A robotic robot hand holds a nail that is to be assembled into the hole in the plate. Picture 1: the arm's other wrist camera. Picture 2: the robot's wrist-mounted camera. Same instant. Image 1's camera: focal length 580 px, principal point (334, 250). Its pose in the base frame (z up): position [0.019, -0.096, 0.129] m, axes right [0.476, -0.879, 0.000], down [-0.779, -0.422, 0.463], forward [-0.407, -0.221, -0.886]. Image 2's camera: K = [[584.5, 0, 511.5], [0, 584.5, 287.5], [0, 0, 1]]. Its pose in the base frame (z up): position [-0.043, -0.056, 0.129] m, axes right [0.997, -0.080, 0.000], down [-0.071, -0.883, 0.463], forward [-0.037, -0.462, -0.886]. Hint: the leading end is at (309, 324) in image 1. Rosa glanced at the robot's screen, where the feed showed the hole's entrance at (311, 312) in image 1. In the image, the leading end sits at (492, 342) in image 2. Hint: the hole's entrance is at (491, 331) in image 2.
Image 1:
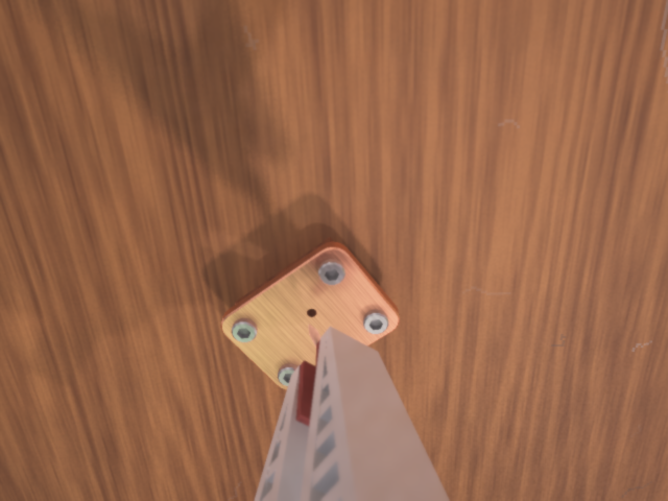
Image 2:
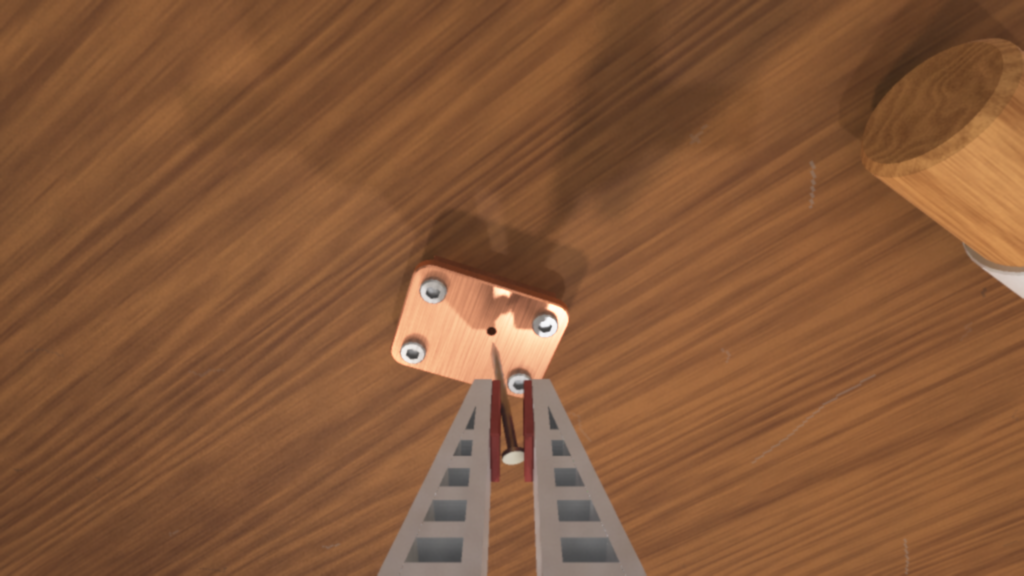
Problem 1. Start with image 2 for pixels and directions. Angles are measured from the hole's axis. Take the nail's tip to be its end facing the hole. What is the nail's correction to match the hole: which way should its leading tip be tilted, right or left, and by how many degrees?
Right, 10 degrees

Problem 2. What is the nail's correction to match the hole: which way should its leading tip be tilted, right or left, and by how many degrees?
Right, 10 degrees

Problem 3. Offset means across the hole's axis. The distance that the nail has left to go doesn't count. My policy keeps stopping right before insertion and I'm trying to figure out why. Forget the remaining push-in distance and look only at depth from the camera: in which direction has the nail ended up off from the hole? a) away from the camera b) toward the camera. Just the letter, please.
b

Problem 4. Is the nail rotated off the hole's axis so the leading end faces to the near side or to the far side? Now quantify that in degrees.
Near side, 16 deg

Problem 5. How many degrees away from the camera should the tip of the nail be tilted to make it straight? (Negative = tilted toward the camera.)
16°
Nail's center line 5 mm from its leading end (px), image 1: (315, 336)
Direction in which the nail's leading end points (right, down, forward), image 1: [-0.33, -0.45, 0.83]
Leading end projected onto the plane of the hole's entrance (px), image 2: (493, 328)
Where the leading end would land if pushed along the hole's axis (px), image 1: (310, 310)

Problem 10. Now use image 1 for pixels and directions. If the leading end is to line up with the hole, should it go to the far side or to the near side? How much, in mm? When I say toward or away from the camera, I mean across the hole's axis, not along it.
Far side, 0.8 mm

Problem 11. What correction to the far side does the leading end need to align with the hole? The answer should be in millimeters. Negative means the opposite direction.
+0.8
